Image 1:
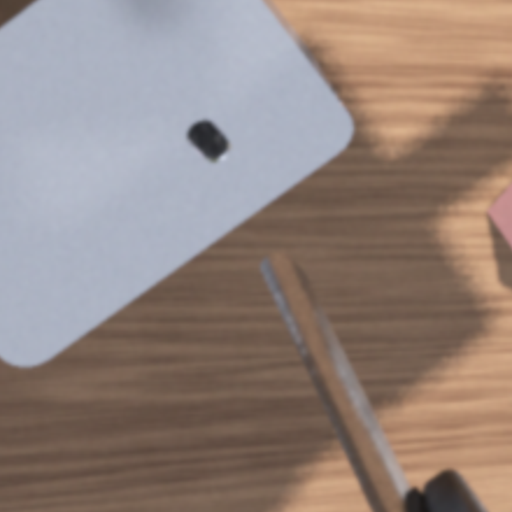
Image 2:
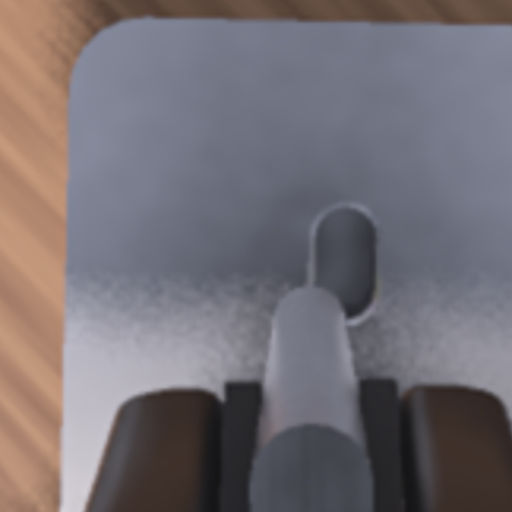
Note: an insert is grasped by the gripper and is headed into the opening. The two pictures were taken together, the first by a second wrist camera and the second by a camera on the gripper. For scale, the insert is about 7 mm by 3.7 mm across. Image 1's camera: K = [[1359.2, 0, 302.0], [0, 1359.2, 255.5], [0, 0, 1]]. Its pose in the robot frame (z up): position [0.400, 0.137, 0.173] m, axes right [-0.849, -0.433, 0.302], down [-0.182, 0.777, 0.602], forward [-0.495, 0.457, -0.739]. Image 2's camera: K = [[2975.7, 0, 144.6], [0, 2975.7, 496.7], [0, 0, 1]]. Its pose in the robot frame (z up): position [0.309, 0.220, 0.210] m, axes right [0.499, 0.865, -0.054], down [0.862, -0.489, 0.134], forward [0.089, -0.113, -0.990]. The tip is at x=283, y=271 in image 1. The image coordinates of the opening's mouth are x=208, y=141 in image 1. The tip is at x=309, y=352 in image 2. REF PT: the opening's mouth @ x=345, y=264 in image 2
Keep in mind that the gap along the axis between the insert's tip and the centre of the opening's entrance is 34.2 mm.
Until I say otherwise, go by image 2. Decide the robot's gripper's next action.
Turn the insert 3 degrees clockwise, as seen from its tail end. Move the insert 2 mm right and 3 mm up in the image. Then push it straight in.
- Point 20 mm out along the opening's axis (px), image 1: x=247, y=225
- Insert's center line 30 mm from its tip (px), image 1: x=368, y=450
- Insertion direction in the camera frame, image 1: [-0.30, -0.60, 0.74]
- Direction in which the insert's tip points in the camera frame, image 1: [-0.30, -0.60, 0.74]
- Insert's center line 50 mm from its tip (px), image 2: x=311, y=472
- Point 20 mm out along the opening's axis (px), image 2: x=349, y=284
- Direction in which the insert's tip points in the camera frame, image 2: [0.05, -0.13, 0.99]
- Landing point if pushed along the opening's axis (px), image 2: x=309, y=306
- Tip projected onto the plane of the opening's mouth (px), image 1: x=210, y=120
